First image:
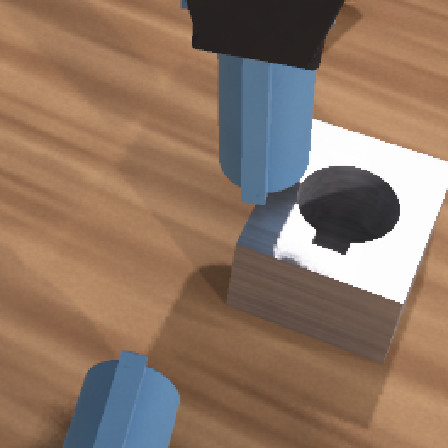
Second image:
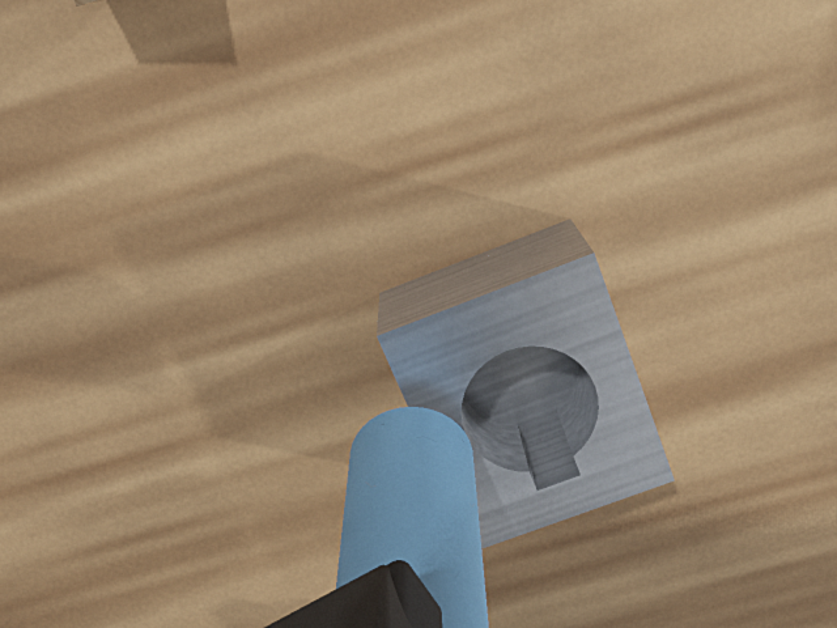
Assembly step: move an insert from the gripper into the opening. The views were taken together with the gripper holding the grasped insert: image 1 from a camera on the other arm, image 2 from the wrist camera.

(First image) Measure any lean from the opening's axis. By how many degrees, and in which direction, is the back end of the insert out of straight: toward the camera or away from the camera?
6°, toward the camera
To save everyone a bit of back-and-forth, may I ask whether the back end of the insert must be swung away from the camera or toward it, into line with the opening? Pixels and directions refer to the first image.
Away
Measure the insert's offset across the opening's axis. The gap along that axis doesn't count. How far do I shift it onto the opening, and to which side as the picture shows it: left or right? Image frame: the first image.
15.9 mm to the right
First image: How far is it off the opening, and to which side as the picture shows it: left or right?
15.9 mm to the left
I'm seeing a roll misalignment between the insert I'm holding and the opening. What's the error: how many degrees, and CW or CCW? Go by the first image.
10° CCW
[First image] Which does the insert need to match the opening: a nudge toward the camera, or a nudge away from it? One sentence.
It needs a nudge toward the camera.
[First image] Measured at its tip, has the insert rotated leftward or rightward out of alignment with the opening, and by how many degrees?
Rightward, 5°
